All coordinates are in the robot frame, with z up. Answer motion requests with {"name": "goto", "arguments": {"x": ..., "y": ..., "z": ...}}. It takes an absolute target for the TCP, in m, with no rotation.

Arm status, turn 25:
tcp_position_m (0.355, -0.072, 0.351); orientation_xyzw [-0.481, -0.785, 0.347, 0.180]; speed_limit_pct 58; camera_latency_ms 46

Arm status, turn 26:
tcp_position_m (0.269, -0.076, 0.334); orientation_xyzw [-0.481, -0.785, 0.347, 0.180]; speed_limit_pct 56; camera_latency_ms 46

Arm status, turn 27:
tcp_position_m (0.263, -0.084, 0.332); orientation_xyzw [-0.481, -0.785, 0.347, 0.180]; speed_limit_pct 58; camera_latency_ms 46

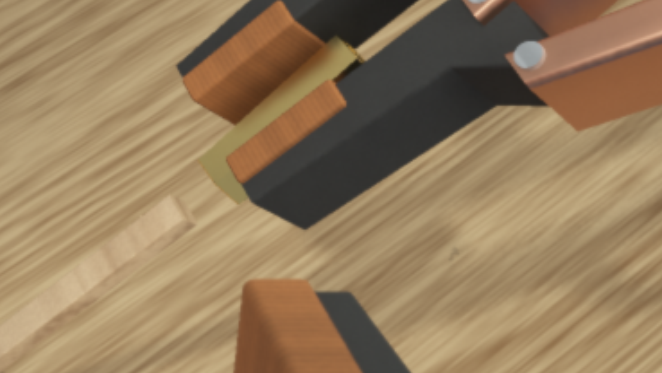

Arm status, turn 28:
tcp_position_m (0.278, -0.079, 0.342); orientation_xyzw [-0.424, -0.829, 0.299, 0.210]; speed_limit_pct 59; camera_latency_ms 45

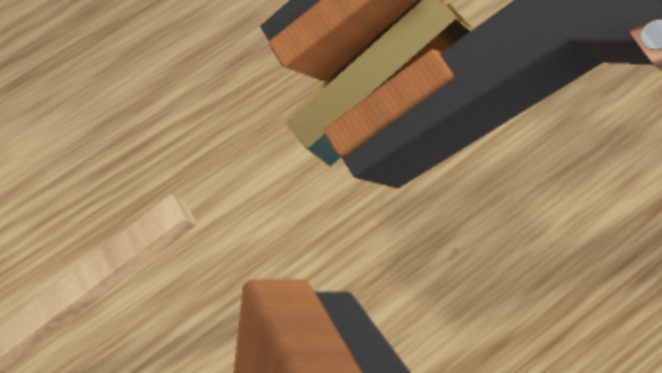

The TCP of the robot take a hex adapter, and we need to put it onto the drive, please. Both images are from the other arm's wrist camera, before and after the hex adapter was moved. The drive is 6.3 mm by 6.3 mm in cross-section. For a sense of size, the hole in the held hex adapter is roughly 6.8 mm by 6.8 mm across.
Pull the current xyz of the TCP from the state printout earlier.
(0.278, -0.079, 0.342)
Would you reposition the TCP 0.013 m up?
{"name": "goto", "arguments": {"x": 0.278, "y": -0.079, "z": 0.355}}
